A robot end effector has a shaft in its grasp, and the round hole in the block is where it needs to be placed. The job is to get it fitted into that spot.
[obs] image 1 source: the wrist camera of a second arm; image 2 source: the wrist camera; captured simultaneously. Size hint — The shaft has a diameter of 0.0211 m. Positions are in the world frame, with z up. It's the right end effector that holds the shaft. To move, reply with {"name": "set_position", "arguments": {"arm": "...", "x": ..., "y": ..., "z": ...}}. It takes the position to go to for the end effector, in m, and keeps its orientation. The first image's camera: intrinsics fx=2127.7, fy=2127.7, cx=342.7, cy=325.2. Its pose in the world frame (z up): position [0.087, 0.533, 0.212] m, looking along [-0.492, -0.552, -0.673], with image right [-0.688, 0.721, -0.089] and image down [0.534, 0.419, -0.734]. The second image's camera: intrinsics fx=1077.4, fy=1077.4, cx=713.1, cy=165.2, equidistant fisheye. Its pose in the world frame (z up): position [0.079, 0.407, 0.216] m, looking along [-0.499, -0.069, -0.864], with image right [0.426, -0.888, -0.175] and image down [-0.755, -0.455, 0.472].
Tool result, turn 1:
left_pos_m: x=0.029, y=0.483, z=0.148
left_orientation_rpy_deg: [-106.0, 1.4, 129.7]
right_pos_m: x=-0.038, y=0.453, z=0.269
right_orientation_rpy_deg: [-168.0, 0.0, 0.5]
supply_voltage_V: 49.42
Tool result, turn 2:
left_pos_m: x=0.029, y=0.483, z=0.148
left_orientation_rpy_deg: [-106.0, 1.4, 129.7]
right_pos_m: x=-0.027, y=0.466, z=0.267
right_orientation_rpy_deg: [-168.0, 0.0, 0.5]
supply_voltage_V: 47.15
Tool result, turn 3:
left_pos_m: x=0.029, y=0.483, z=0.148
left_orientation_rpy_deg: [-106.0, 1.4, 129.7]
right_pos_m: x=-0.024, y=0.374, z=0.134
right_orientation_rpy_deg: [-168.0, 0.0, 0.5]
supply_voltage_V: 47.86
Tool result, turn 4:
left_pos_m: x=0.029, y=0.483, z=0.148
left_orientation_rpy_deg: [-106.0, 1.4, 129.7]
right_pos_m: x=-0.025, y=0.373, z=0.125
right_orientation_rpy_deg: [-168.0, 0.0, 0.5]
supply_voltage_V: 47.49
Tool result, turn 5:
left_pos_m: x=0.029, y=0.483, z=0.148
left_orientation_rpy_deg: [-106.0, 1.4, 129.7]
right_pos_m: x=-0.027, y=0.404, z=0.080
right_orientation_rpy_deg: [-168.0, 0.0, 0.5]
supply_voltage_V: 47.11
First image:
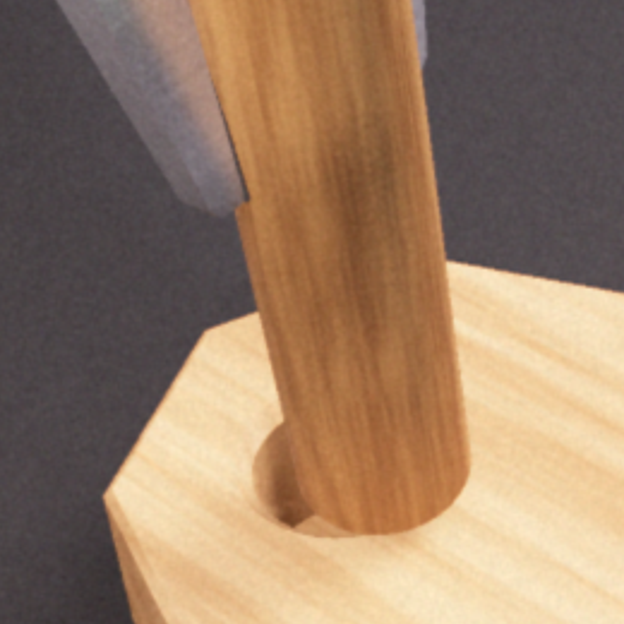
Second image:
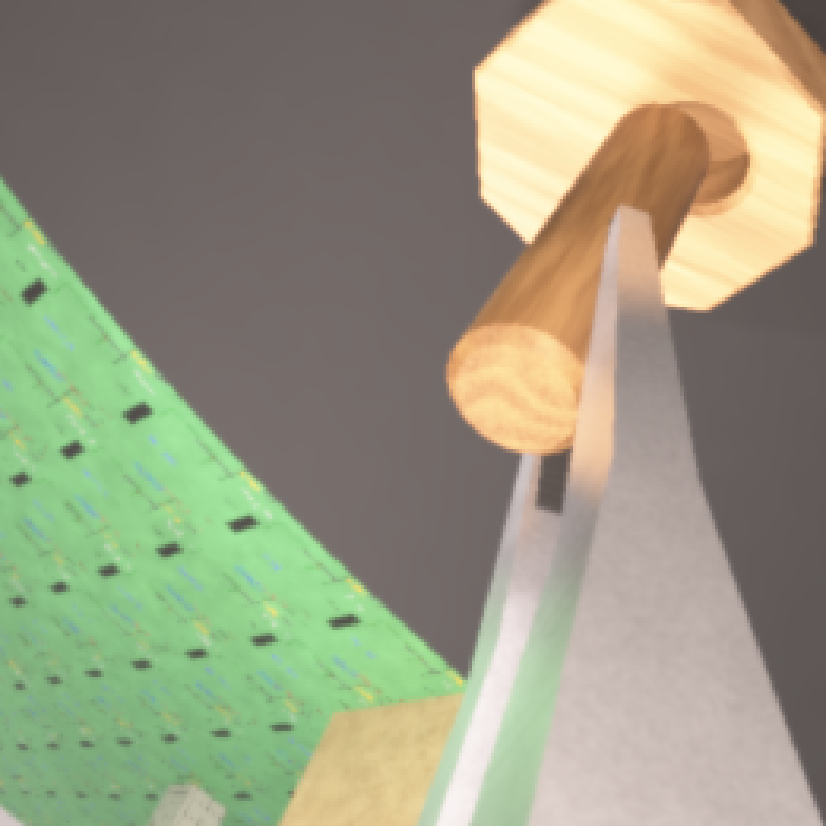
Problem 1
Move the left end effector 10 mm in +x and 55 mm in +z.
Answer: {"name": "set_position", "arguments": {"arm": "left", "x": 0.039, "y": 0.483, "z": 0.203}}

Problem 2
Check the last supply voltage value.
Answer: 47.11 V

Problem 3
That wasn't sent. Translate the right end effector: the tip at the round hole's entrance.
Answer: {"name": "set_position", "arguments": {"arm": "right", "x": -0.027, "y": 0.397, "z": 0.079}}

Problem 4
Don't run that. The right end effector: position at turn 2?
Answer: x=-0.027, y=0.466, z=0.267

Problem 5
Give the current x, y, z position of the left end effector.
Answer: x=0.029, y=0.483, z=0.148
